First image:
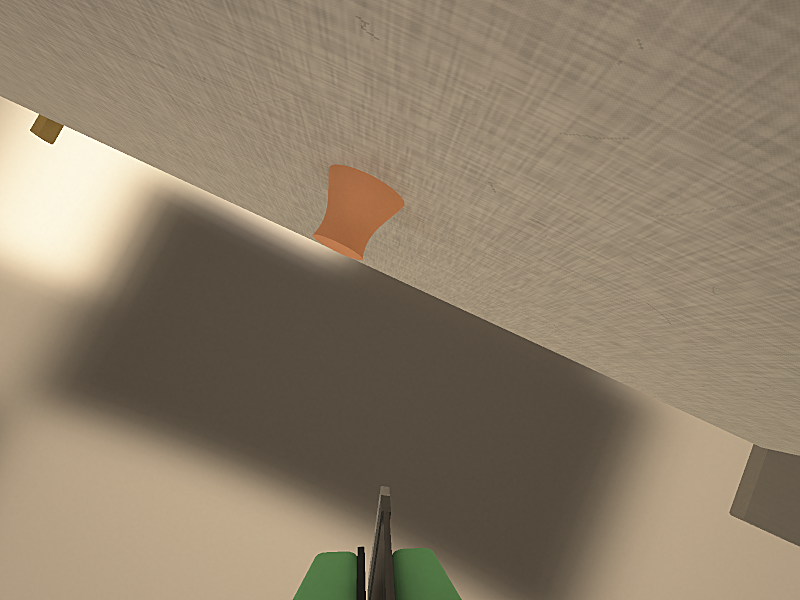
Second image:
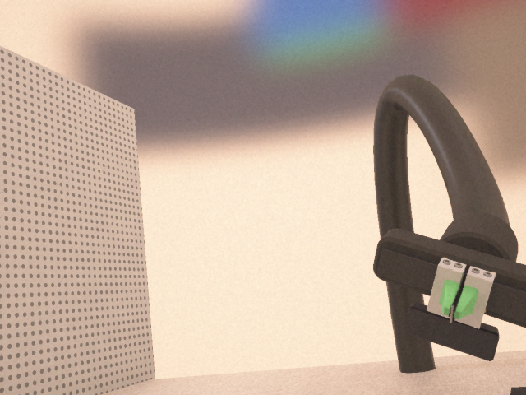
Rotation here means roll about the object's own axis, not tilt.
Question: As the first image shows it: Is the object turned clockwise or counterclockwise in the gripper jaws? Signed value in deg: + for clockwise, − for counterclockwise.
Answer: 10

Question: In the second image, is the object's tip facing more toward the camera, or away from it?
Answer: Toward

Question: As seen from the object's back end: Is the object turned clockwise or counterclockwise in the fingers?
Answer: Clockwise

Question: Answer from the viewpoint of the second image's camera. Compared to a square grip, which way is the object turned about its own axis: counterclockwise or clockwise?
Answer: Counterclockwise

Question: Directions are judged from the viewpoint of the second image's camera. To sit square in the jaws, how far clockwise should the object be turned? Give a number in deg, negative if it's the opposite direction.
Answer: 10
